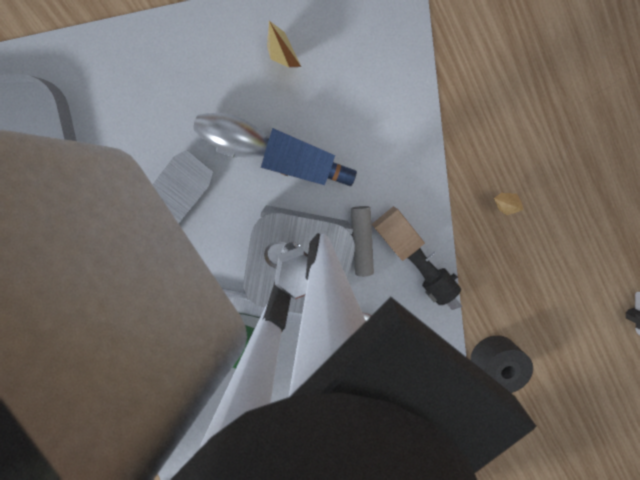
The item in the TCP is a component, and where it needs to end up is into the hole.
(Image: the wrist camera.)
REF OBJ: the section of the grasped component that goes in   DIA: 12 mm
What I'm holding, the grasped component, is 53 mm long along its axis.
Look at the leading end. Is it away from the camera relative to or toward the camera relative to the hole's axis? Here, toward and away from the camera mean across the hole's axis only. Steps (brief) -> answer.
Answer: Leading end at [291, 251], hole at [278, 255]
Gap along the axis ≈ 8.8 mm
Pushed straight in, it lands at [292, 247]
Its miss has a component of 10.0 px toward the camera
Scale that way ≈ 1.6 px/mm
Offset = 10.0 / 1.6 = 6.2 mm
=> toward
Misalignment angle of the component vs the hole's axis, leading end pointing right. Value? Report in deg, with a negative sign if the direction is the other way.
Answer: -4
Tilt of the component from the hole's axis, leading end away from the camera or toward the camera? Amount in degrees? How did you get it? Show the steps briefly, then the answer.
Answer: Leading end at [291, 251]
50 mm back along its center line: [298, 274]
If it were straight, that would be at [287, 285]
The difference has a component of 12.6 px toward the camera
At about 2.19 px/mm, that's 12.6 / 2.19 = 5.8 mm
Its rear end leans asin(5.8 / 50) = 7° that way, so its leading end points away from the camera
=> 7° away
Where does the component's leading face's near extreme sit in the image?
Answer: [293, 242]
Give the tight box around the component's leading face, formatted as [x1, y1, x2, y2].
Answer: [281, 241, 301, 261]
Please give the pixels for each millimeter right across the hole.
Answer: 1.7
